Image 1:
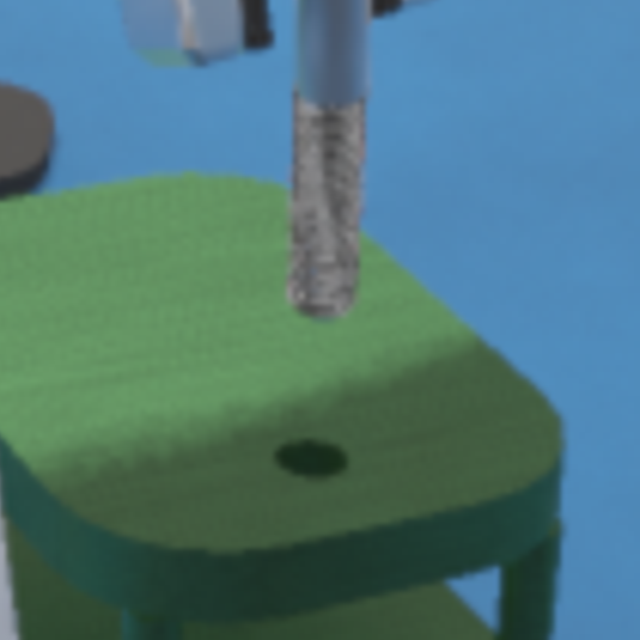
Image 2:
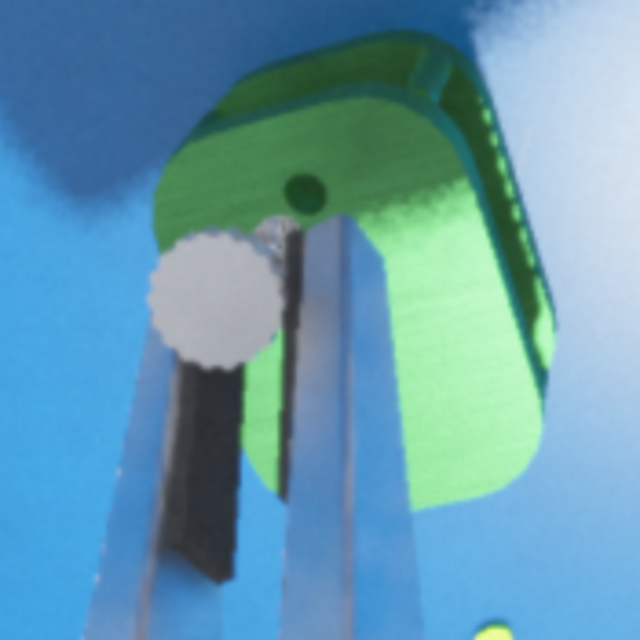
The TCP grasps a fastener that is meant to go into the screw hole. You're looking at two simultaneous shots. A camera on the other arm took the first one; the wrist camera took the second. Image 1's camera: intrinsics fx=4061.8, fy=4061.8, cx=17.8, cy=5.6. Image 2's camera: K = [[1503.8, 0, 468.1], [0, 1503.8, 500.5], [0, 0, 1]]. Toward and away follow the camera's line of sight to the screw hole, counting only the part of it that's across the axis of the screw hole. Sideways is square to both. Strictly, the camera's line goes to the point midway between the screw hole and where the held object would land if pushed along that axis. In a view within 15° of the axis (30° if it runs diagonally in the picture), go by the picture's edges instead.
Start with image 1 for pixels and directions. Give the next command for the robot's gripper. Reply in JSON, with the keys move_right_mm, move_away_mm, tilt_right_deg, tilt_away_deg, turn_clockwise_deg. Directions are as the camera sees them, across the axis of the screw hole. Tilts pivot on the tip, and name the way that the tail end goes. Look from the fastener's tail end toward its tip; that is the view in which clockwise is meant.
{"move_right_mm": 0.0, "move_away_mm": 0.0, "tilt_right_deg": 1, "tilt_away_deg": 15, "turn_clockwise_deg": 0}
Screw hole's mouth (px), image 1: [311, 458]
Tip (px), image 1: [322, 297]
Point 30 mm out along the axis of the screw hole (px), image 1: [333, 140]
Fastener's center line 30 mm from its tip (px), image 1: [333, 15]
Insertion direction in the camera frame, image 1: [-0.03, 0.91, 0.41]
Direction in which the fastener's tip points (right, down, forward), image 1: [0.02, 0.78, 0.62]
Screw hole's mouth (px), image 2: [305, 194]
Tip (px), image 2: [281, 237]
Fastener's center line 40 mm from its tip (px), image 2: [222, 295]
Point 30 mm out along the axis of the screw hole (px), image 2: [255, 283]
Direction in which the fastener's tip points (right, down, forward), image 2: [0.04, -0.32, 0.95]
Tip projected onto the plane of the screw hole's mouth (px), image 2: [306, 194]
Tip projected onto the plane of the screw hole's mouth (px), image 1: [311, 458]
